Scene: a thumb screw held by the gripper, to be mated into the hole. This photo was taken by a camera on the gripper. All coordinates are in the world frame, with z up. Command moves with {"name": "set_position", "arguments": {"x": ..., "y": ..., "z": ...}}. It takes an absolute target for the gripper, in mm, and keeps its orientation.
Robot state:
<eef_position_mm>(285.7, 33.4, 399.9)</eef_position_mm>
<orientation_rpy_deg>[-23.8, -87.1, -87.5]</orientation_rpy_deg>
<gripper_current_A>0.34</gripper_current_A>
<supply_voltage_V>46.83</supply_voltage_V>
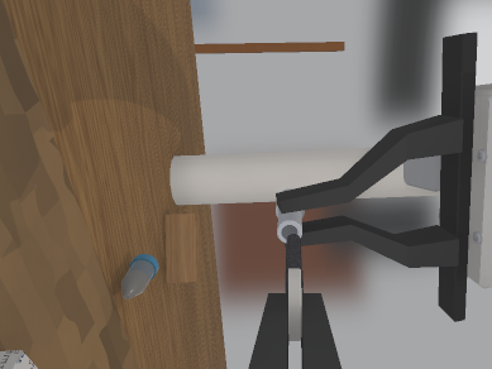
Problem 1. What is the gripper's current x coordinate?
285.7
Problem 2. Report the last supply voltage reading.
46.83 V
